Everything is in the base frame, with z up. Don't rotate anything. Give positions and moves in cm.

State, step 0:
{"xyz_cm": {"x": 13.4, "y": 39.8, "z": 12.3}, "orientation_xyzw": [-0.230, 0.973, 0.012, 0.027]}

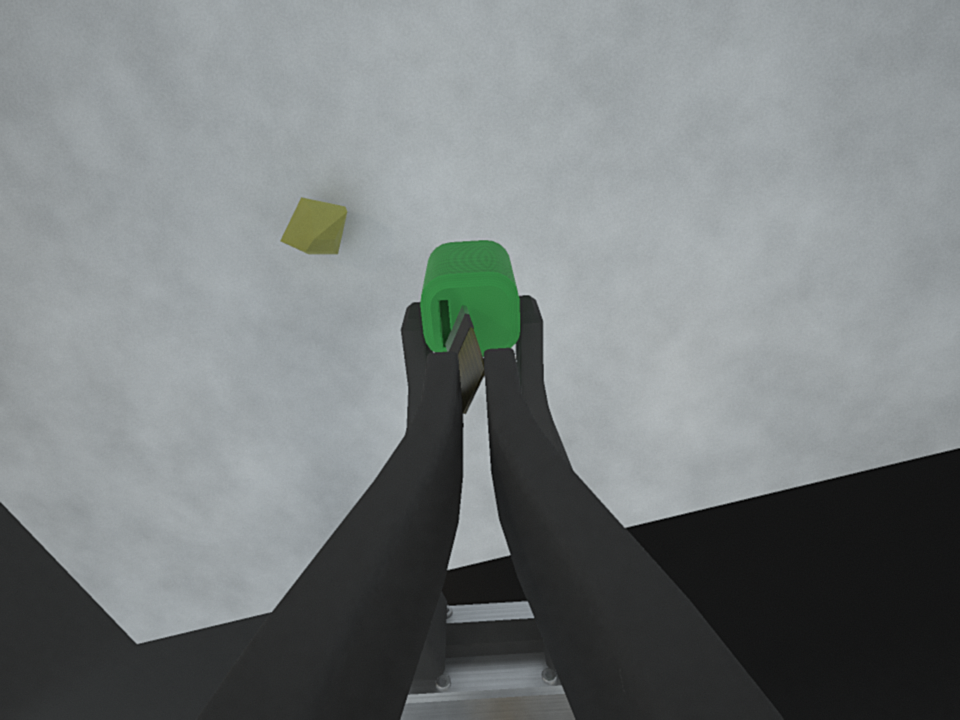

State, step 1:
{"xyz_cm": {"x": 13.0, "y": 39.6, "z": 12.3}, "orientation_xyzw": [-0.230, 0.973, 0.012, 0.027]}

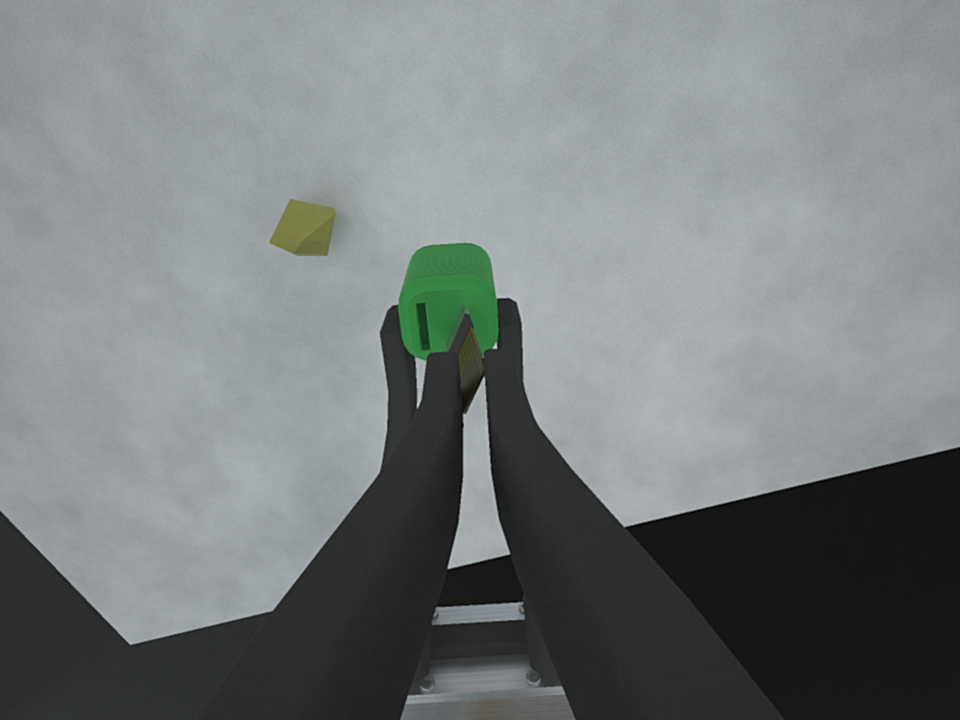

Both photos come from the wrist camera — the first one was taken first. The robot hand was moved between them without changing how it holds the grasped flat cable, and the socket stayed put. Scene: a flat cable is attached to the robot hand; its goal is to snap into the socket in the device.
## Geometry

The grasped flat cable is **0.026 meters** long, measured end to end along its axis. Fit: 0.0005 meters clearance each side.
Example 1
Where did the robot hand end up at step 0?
{"x": 13.4, "y": 39.8, "z": 12.3}
